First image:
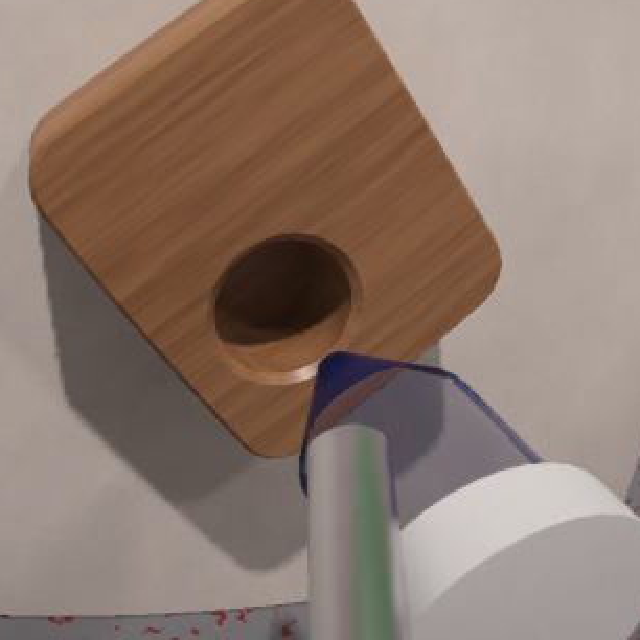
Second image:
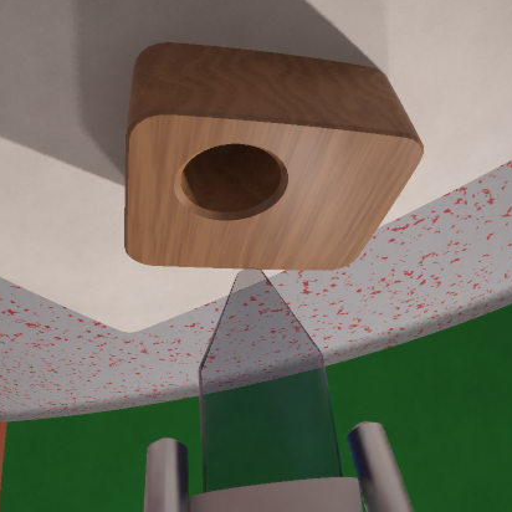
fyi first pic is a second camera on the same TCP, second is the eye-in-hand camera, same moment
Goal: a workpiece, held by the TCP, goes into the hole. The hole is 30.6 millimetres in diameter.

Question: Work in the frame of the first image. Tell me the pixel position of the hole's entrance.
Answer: (287, 312)

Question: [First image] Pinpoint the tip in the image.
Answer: (336, 369)

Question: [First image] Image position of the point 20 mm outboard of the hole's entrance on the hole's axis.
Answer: (321, 350)

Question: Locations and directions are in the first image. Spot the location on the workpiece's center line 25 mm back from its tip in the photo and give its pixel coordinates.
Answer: (391, 448)

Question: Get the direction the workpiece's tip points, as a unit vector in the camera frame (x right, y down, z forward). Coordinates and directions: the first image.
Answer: [-0.30, -0.19, 0.93]

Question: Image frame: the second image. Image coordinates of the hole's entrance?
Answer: (231, 185)

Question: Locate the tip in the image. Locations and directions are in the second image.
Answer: (250, 275)

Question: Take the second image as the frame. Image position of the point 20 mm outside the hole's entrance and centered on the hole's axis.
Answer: (237, 240)

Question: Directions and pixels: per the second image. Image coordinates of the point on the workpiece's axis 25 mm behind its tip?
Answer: (260, 364)

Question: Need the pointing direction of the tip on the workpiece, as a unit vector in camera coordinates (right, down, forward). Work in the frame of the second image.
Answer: [-0.03, -0.73, 0.69]

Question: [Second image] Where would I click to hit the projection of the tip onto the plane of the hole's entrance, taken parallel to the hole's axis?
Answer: (239, 185)

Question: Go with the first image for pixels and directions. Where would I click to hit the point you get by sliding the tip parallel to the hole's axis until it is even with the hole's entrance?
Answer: (281, 305)

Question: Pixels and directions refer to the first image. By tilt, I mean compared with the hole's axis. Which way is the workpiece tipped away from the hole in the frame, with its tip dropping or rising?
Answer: rising

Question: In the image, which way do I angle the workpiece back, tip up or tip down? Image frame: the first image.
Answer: Tip down

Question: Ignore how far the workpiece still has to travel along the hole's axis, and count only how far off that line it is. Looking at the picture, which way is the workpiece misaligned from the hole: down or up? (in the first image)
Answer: Up

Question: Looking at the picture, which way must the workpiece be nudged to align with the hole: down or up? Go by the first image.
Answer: Down

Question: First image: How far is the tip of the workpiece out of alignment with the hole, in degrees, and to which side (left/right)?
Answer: 3 degrees, right

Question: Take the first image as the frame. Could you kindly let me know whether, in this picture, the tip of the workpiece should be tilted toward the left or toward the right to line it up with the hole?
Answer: The tip should be tilted toward the left.

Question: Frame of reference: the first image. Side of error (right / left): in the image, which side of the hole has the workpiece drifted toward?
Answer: Left

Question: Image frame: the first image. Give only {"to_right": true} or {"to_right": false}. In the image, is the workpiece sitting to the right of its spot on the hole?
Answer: {"to_right": false}
